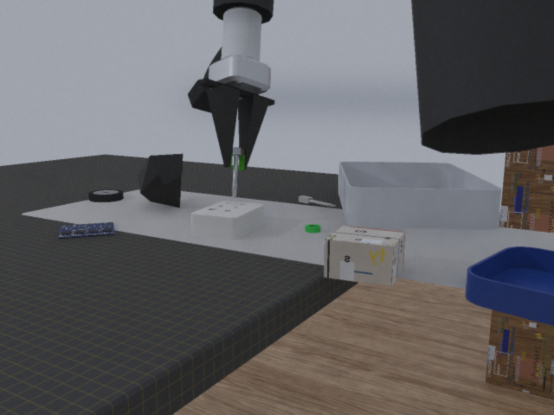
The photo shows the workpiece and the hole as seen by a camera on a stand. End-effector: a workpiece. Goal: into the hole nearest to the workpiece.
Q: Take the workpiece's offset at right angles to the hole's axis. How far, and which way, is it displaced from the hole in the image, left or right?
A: 2 mm left
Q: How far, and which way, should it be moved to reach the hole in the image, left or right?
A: 2 mm right
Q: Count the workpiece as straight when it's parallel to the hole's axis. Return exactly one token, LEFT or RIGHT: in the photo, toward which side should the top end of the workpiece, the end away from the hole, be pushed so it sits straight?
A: LEFT
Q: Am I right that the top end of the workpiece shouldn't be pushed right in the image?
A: Yes
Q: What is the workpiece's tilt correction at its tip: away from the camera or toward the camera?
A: The tip needs 18.1° away from the camera.
